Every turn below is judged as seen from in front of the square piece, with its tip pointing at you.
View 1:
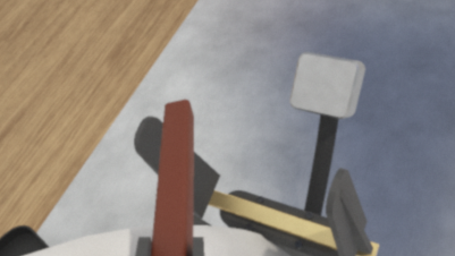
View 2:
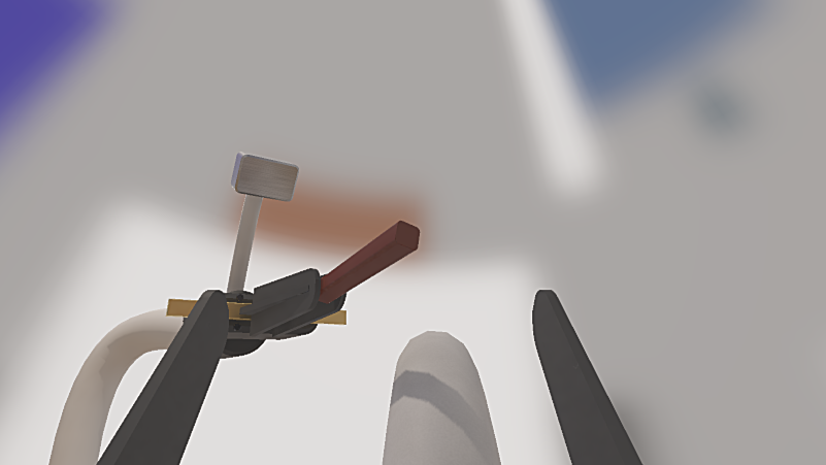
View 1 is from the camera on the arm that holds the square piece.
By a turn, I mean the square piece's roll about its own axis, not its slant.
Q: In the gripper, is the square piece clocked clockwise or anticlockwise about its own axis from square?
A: clockwise

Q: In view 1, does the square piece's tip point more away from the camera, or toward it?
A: away
